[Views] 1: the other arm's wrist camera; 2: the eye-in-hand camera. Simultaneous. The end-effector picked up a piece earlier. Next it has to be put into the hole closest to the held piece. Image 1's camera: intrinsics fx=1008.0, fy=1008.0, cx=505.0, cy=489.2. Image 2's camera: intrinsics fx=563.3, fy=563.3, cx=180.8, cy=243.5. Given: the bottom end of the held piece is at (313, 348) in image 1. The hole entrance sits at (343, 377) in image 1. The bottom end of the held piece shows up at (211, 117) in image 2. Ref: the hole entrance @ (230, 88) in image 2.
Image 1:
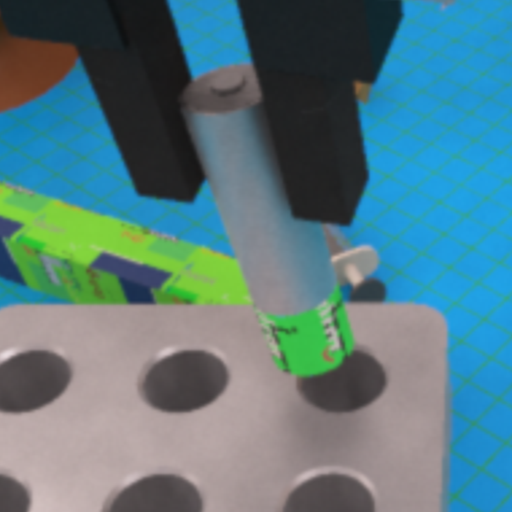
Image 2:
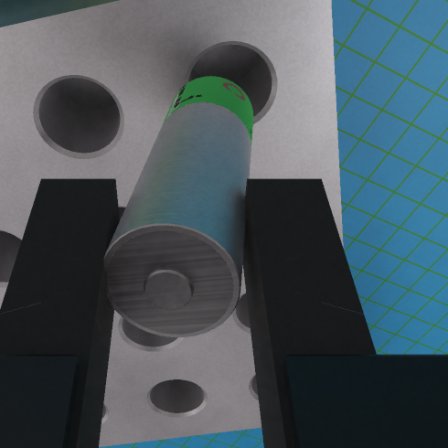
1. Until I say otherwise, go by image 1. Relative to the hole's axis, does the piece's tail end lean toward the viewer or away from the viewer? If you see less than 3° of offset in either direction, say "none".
Away

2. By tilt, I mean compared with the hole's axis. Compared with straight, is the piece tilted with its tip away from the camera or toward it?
It's tilted with its tip toward the camera.

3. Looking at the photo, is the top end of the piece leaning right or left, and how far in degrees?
Left, 5°
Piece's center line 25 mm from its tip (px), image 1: (287, 268)
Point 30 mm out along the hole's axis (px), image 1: (327, 293)
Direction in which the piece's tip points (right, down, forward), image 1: [0.11, 0.66, 0.75]
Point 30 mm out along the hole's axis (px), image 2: (238, 141)
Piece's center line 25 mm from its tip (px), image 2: (201, 159)
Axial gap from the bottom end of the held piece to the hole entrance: 12.3 mm
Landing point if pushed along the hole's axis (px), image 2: (209, 97)
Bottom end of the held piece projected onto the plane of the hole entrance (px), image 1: (320, 380)

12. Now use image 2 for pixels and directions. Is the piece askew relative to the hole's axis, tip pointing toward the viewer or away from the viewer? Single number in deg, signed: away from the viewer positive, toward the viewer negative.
6

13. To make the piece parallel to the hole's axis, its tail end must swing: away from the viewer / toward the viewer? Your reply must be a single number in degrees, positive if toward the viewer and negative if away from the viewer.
-6
